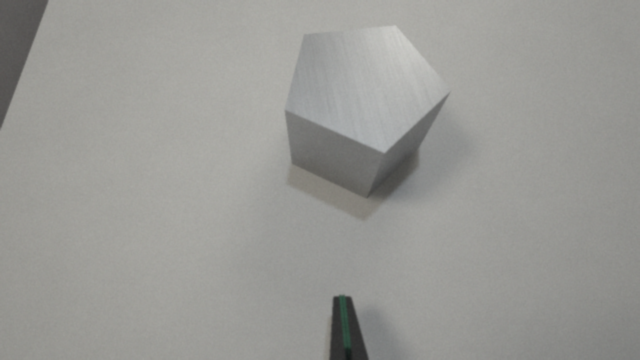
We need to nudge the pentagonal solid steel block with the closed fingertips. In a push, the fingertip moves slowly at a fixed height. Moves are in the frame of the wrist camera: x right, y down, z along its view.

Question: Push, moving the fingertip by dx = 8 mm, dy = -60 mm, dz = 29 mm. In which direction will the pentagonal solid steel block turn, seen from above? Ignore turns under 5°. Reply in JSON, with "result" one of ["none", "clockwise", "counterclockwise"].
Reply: {"result": "none"}
